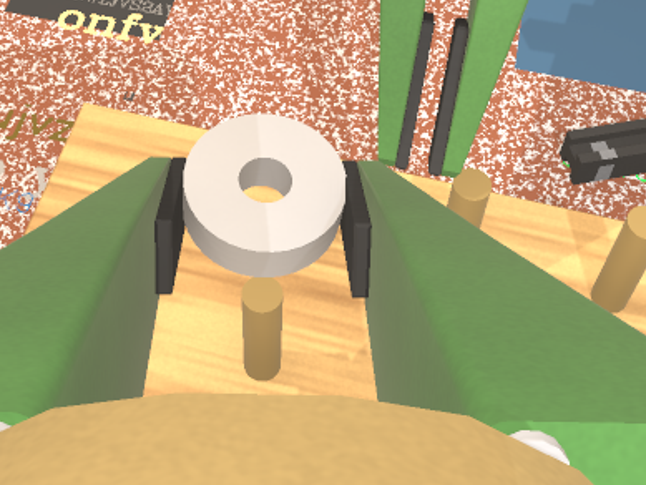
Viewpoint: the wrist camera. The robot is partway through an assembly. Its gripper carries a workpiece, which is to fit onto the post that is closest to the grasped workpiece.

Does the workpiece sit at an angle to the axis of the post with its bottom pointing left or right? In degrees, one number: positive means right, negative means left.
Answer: -4
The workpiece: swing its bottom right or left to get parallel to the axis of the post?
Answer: right
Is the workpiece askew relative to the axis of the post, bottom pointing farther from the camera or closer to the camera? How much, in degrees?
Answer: 0°
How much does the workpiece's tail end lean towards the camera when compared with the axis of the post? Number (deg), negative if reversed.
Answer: 0
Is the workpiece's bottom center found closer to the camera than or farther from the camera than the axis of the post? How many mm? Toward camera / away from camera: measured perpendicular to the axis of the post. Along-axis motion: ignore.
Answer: closer, 1.3 mm
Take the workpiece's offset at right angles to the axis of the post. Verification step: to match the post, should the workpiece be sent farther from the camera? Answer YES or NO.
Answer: YES
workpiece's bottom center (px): (261, 207)
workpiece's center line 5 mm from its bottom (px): (263, 190)
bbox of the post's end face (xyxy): [241, 275, 282, 312]
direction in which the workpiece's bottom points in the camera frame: [-0.07, 0.61, 0.79]
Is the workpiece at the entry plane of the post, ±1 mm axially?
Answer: no
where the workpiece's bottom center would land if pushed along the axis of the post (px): (261, 300)
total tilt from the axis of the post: 4°
